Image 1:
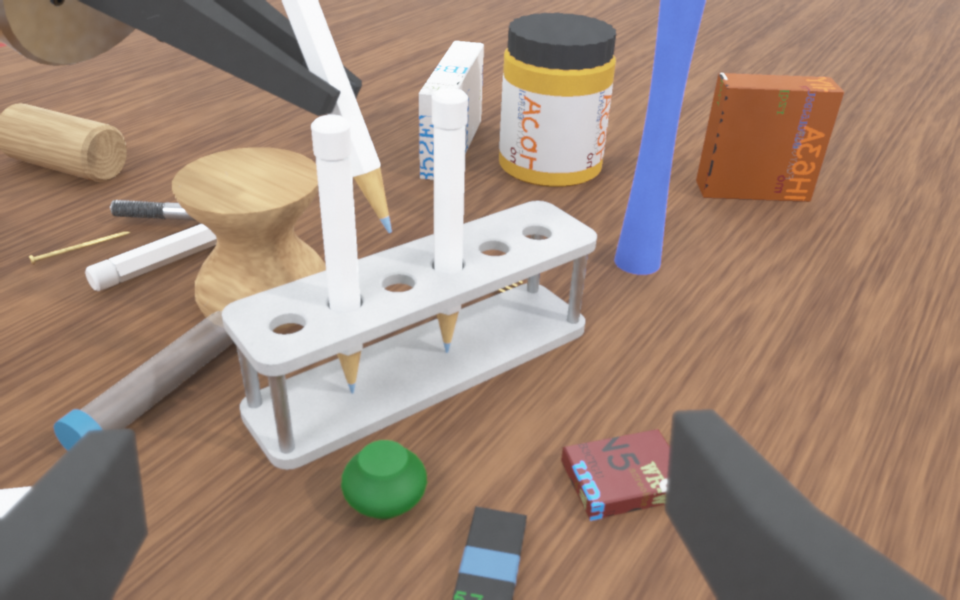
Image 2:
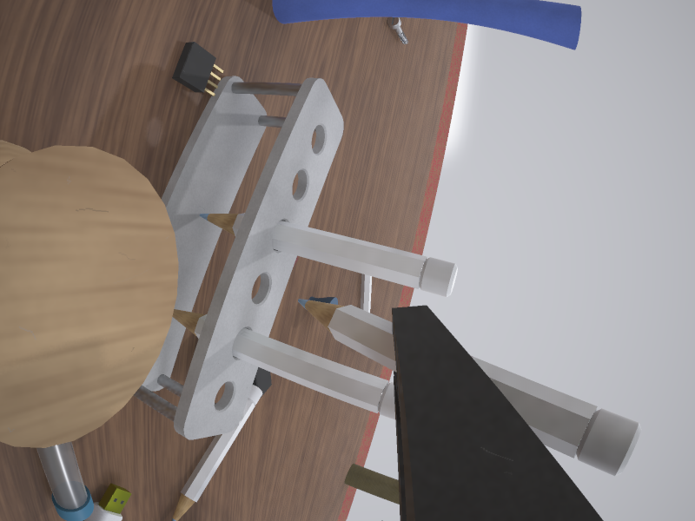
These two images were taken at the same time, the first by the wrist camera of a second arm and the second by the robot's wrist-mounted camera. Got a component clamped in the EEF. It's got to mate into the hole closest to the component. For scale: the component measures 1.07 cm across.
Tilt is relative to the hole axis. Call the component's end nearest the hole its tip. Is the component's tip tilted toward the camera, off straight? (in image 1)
Yes.

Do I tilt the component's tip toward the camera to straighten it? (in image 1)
No.

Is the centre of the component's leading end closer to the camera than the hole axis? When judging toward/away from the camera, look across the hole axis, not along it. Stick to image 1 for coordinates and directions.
No

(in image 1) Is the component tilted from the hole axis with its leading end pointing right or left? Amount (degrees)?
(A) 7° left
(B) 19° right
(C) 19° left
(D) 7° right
B
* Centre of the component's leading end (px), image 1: x=390, y=232
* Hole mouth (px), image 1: x=398, y=281
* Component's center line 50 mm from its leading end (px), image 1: x=331, y=82
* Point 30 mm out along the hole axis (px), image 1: x=395, y=202
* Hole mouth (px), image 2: x=262, y=289
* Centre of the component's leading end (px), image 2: x=299, y=300
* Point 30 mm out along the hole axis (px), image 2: x=340, y=314
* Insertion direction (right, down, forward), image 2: [-0.91, -0.25, 0.34]
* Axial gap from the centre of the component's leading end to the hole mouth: 16.9 mm
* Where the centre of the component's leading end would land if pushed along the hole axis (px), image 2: x=255, y=285
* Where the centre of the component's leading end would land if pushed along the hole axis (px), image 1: x=391, y=275

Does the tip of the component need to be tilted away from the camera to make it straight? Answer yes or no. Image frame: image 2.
no
